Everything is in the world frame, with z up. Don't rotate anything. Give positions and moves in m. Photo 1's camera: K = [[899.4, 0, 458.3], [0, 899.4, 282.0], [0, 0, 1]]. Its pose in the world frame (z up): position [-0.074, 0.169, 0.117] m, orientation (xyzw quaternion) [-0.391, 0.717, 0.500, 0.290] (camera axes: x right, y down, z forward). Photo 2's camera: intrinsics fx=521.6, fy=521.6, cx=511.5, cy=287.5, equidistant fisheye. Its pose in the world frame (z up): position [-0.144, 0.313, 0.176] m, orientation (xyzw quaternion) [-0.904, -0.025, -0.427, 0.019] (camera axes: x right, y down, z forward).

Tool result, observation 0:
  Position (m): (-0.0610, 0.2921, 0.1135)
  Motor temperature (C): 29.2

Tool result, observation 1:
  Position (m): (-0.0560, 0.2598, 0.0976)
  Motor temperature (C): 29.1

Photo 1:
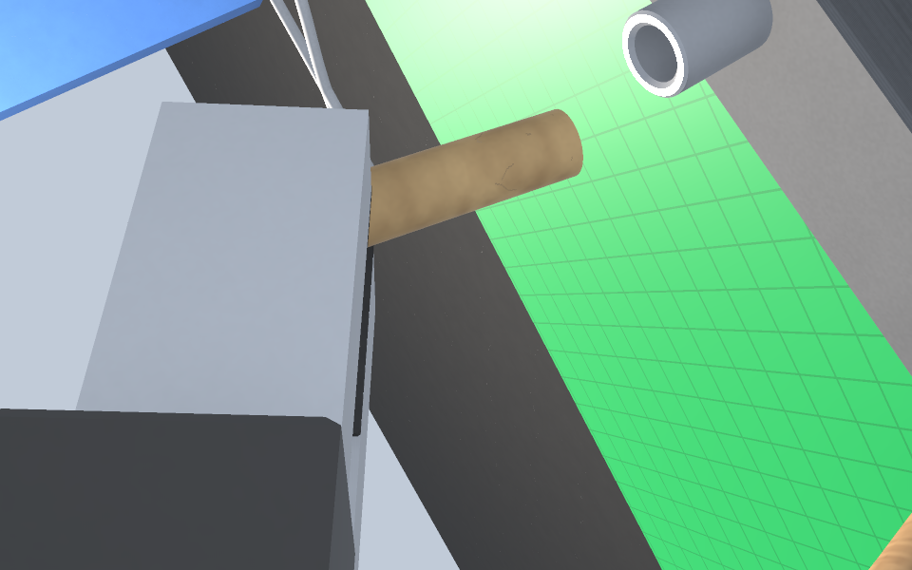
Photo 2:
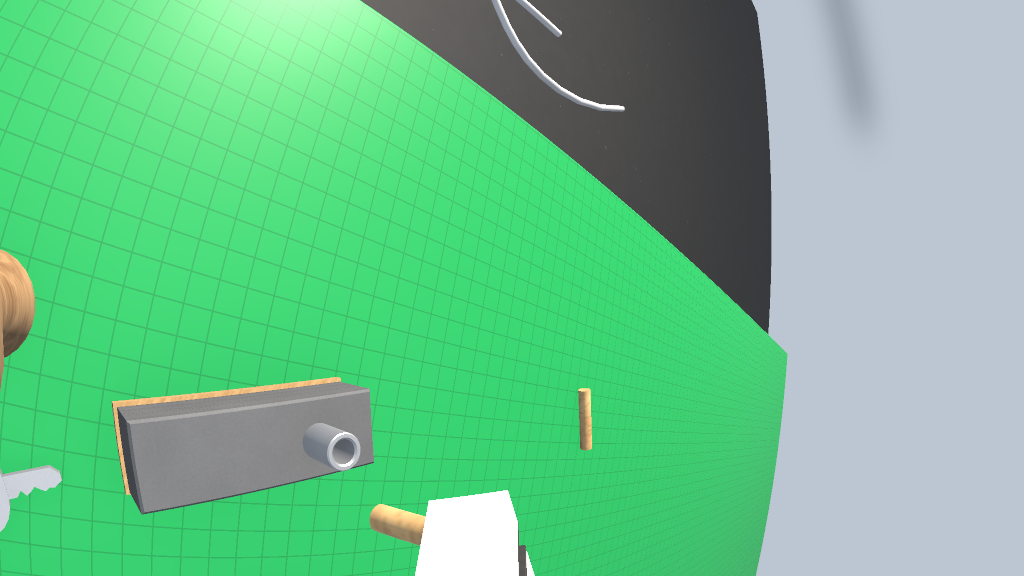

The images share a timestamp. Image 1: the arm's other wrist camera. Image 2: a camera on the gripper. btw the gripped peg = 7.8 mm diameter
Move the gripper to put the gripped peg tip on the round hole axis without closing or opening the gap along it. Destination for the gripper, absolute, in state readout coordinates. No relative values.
(-0.0504, 0.2719, 0.0976)
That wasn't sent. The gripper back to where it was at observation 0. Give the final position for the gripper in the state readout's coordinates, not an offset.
(-0.0610, 0.2921, 0.1135)
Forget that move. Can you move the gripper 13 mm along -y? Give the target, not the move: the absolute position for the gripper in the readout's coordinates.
(-0.0560, 0.2468, 0.0976)
